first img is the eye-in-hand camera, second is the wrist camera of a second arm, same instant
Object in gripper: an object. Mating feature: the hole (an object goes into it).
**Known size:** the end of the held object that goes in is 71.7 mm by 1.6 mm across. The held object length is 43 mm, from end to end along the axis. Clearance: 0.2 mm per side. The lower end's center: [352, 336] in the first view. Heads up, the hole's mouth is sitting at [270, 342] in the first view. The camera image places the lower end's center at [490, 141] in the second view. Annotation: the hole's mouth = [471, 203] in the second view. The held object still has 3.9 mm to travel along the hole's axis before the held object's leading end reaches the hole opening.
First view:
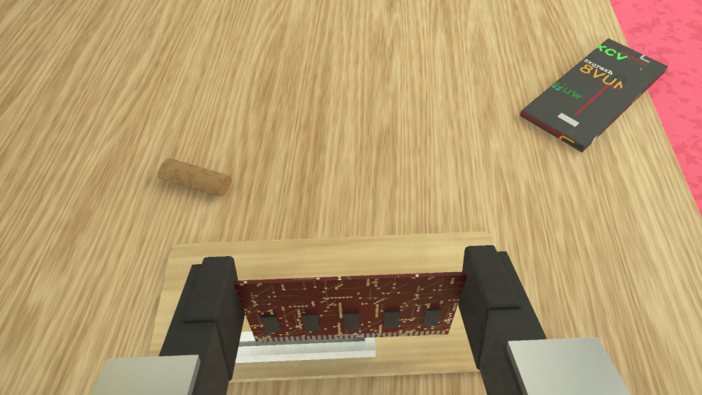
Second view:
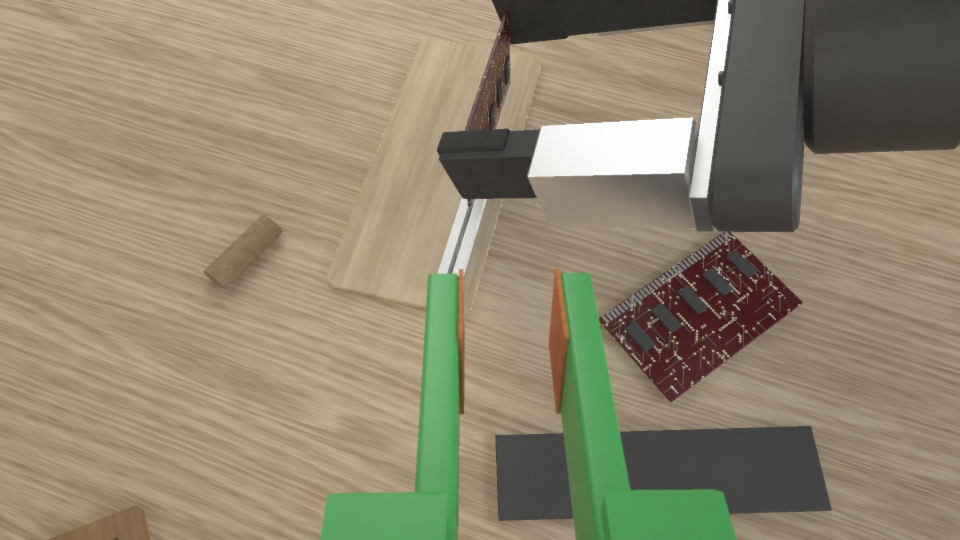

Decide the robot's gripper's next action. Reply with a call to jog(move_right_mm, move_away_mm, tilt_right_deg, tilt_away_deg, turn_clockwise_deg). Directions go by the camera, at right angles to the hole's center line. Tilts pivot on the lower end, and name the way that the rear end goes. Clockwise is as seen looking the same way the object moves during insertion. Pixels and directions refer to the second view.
jog(-8.5, -30.0, 2, -1, 0)
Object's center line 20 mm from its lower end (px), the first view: [351, 312]
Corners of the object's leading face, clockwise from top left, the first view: [260, 338], [443, 330], [444, 334], [260, 342]
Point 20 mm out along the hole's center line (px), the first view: [262, 321]
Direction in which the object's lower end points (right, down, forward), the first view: [0.01, 0.63, 0.77]
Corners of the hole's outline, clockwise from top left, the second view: [488, 139], [493, 140], [452, 273], [447, 272]
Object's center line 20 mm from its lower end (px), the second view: [488, 110]
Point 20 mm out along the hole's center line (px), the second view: [470, 175]
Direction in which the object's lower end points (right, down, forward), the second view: [0.05, 0.50, 0.87]
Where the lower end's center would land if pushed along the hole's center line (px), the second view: [490, 147]
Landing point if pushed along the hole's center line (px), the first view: [352, 340]
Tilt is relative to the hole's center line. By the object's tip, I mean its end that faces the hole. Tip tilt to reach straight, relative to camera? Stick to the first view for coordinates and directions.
2° away from the camera.
